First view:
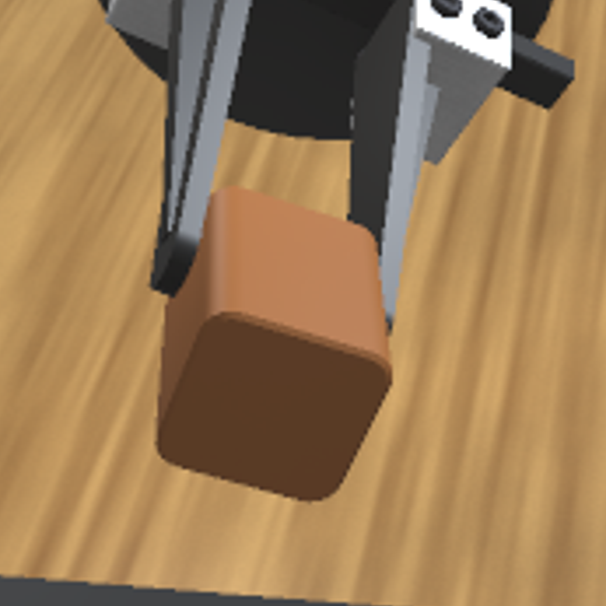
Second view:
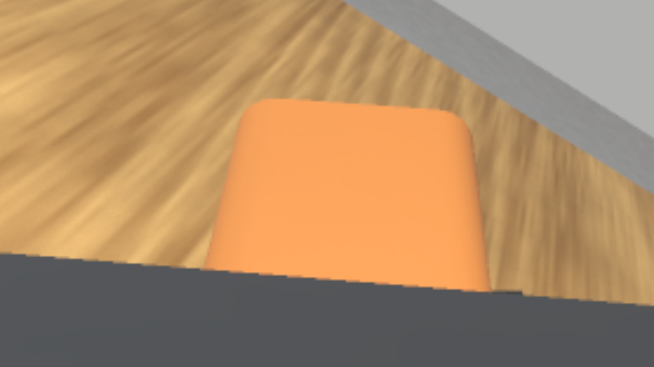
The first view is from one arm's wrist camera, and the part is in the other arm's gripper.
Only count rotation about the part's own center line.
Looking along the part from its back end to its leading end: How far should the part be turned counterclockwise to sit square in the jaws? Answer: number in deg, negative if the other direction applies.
5
